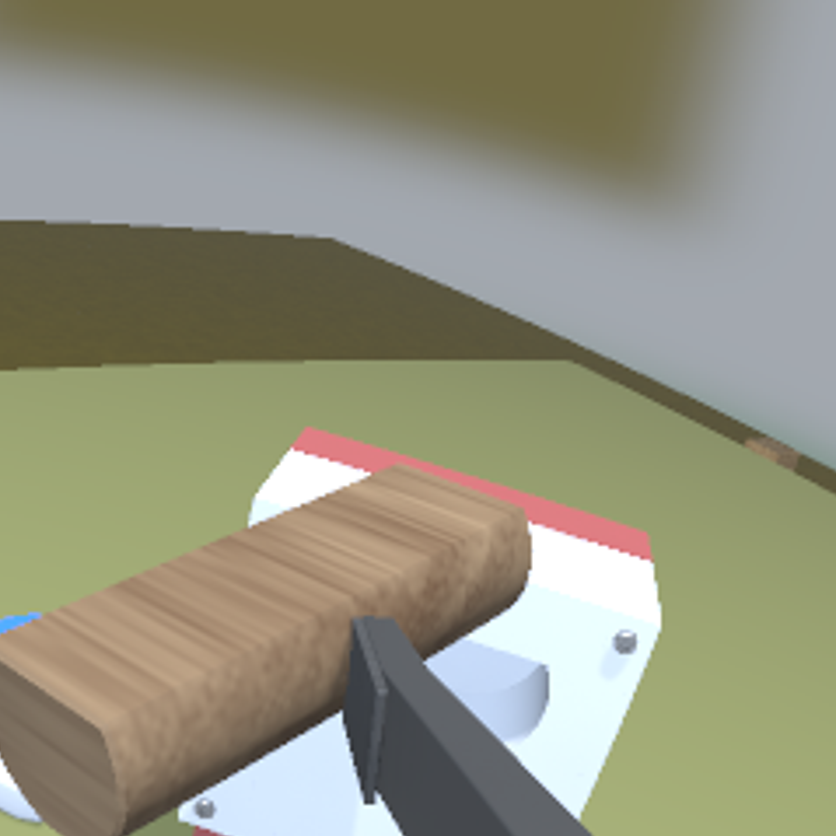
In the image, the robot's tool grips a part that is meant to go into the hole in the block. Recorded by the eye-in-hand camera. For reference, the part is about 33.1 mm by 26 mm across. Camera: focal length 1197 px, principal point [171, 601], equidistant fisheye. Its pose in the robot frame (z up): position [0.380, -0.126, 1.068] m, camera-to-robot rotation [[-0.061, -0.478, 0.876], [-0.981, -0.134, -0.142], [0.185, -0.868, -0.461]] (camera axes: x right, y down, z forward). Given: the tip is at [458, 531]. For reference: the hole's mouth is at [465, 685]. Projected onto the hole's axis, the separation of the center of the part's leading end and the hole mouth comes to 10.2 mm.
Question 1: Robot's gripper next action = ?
Tilt the part's tail end 31° right and 8° toward the camera, pivoting on its tip. Turn it 11° clockwise, as seen from its tail end. Move the part 7.2 mm right and 35.3 mm away from the camera. Then slide it straight in.

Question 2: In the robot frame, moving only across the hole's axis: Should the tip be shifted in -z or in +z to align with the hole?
-z

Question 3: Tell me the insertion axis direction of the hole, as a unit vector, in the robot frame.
[0.93, -0.37, 0.00]
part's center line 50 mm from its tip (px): [258, 633]
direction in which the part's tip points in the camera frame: [0.75, -0.34, 0.56]
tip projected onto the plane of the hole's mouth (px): [462, 512]
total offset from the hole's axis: 36.0 mm
